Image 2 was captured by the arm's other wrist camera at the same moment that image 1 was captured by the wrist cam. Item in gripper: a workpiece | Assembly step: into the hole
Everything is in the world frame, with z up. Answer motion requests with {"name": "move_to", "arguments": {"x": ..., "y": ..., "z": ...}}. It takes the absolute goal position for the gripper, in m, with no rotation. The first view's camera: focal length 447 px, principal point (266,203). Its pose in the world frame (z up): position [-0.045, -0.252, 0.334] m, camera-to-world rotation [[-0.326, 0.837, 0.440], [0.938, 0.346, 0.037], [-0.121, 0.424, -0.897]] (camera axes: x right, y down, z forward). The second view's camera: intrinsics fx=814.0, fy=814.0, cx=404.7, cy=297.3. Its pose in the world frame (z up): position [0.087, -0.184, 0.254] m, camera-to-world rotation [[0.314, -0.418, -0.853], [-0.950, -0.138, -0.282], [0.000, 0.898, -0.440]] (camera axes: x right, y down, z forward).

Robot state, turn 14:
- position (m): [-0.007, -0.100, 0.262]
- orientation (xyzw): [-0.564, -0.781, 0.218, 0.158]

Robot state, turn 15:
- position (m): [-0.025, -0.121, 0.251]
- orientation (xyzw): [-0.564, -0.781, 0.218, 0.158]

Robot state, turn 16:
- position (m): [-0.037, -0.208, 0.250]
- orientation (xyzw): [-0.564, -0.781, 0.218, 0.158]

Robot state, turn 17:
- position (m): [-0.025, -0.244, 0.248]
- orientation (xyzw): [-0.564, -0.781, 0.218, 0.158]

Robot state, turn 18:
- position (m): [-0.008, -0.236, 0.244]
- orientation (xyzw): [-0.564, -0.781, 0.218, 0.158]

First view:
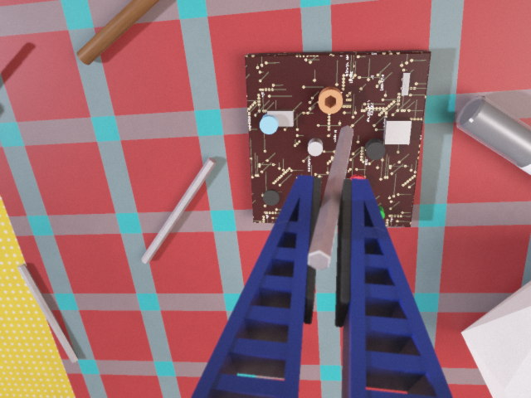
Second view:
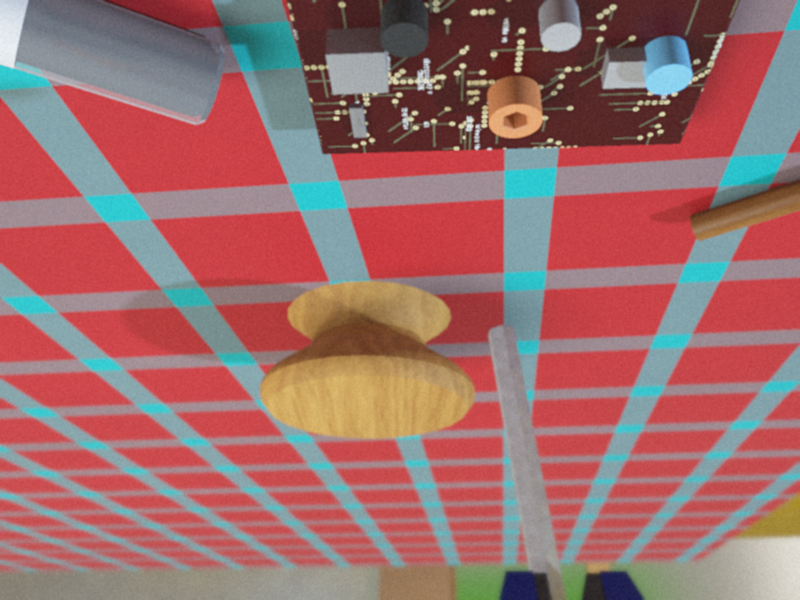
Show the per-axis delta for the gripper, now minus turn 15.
[0.017, -0.115, -0.007]
